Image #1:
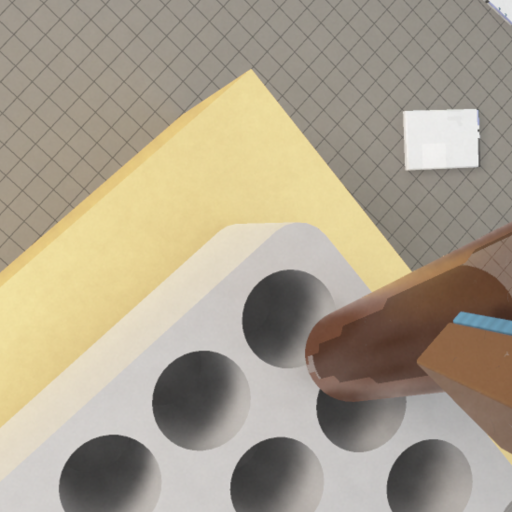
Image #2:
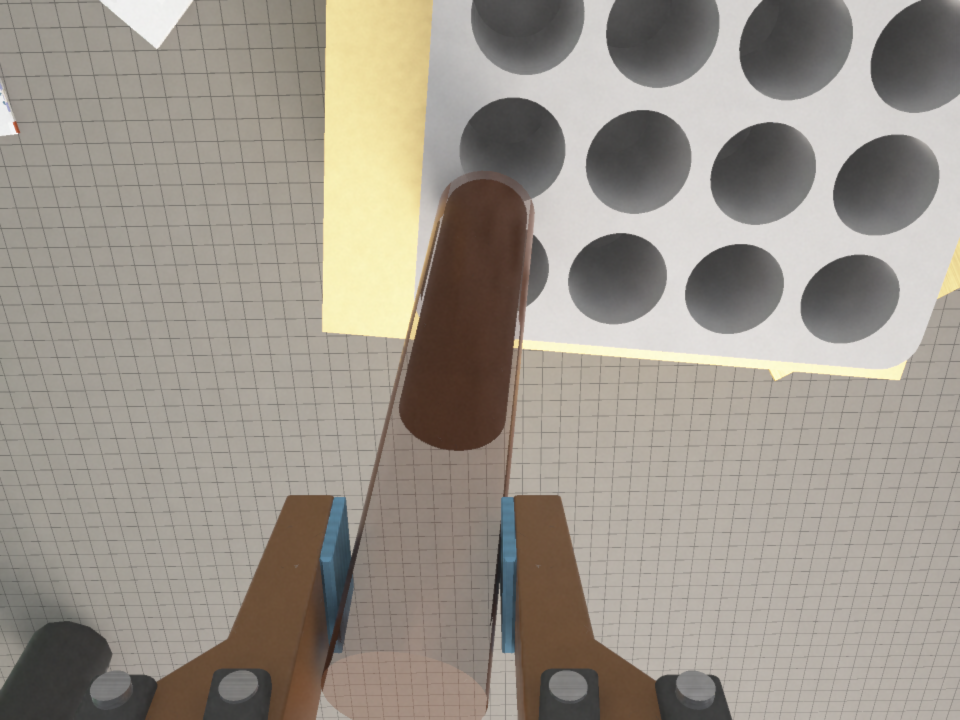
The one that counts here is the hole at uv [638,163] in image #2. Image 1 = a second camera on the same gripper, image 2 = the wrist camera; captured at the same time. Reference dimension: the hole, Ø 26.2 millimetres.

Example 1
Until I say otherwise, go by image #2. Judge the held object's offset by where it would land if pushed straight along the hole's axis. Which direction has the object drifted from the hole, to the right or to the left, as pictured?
It has drifted to the left.

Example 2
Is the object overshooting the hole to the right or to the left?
left

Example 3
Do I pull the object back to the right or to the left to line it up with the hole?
right

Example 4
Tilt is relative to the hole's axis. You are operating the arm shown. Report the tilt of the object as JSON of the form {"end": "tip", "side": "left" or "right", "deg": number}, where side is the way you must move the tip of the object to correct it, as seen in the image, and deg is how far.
{"end": "tip", "side": "left", "deg": 9}

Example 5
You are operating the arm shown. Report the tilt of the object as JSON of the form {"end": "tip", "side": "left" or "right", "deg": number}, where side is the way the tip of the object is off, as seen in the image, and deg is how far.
{"end": "tip", "side": "right", "deg": 9}

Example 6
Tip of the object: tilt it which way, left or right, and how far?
9° to the left

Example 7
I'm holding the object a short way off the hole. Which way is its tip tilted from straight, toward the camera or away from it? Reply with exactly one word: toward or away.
toward

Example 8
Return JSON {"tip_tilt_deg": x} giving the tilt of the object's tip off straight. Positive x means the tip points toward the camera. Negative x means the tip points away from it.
{"tip_tilt_deg": 12}
